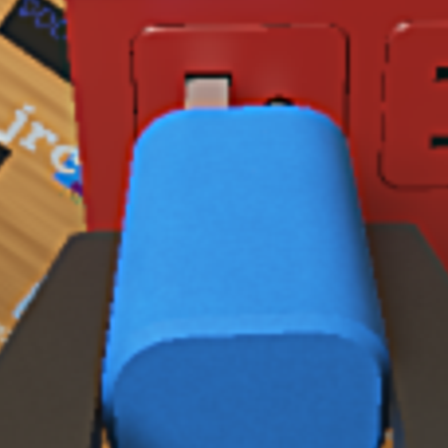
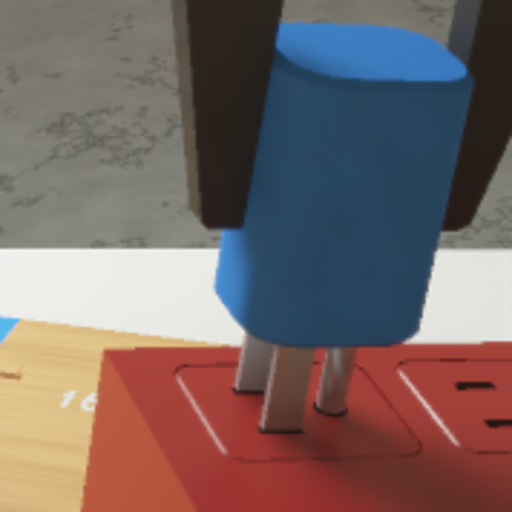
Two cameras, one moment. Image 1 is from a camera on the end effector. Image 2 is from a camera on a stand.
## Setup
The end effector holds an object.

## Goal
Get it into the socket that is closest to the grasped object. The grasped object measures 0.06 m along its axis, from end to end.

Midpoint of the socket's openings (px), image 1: [242, 113]
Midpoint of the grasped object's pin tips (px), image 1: [240, 115]
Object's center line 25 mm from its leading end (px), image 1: [243, 212]
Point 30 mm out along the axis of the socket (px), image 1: [243, 232]
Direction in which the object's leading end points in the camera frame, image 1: [-0.07, -0.42, 0.91]
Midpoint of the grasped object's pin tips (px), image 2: [296, 409]
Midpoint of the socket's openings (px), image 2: [296, 409]
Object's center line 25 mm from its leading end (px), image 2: [323, 267]
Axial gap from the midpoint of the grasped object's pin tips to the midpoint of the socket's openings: 0 mm
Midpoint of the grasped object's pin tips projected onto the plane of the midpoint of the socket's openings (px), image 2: [296, 410]
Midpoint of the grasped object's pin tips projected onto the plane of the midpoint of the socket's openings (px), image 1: [240, 115]

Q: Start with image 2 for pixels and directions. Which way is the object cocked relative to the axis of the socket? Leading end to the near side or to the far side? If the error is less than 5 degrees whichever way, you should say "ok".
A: ok

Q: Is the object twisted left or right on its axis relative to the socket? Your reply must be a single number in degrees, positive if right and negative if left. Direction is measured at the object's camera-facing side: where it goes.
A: 0

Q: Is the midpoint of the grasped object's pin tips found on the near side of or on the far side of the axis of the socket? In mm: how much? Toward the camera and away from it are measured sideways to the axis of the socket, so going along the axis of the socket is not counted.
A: 0 mm

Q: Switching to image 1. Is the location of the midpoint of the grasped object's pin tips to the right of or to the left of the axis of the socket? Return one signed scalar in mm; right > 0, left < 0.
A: 0
